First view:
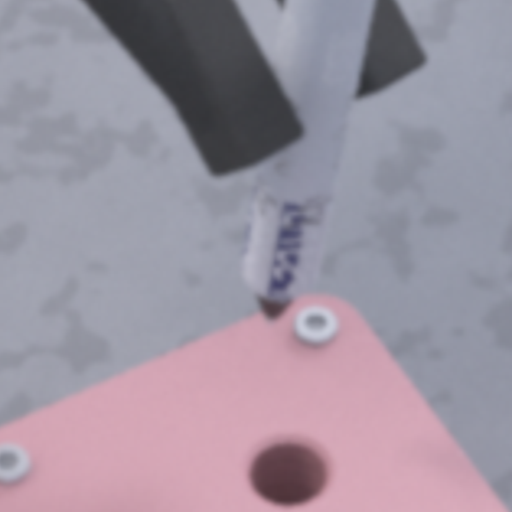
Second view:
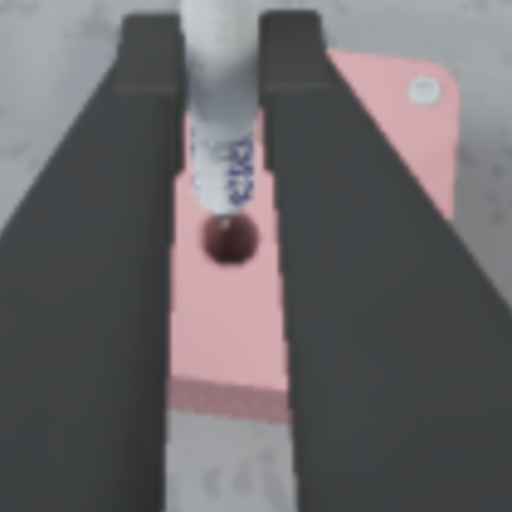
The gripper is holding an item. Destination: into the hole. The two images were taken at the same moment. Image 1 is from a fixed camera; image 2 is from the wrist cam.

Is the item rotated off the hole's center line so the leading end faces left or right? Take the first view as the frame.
left
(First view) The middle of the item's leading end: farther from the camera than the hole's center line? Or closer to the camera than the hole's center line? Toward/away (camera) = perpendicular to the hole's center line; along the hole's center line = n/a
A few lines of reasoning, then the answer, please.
The first view: leading end at x=269, y=323, hole at x=288, y=470
The second view: leading end at x=225, y=223, hole at x=231, y=236
Let g be the gap along the axis, d the offset away from the first view's camera, and s the offset to the right in the first view
s ≈ -2.0 mm
In the first view it looks 15.1 mm out along the axis: 0.59 g + 0.81 d = 15.1
In the second view it looks 1.6 mm out along the axis: 0.28 g - 0.75 d + 0.6 s = 1.6
Solving: g = 20.3 mm, d = 3.8 mm
Answer: farther
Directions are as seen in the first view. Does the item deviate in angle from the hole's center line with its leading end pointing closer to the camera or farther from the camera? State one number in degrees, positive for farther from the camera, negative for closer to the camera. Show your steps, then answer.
If it were straight, the item would be seen about 39° from end-on
It's seen about 32° from end-on
Its upper end leans 39 - 32 = 7° closer to the camera, so its leading end points farther from the camera
Answer: 7
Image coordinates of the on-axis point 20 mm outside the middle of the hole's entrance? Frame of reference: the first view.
x=289, y=354
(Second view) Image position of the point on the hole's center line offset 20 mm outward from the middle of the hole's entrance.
x=230, y=193
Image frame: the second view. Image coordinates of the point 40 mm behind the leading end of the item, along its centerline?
x=222, y=59
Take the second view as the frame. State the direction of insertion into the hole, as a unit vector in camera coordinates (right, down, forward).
[0.00, 0.44, 0.90]
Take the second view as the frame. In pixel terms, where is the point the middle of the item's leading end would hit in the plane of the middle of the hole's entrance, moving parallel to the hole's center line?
x=226, y=265
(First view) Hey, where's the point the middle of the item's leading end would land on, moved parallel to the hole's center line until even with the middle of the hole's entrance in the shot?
x=269, y=442
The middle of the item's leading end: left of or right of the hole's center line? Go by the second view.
left
